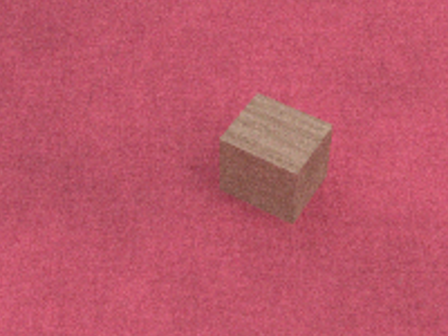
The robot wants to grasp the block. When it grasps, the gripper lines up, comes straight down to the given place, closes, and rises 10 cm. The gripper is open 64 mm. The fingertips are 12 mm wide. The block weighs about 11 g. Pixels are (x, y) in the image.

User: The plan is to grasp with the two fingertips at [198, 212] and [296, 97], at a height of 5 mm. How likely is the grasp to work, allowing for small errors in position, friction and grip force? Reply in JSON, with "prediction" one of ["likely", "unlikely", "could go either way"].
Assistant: {"prediction": "likely"}
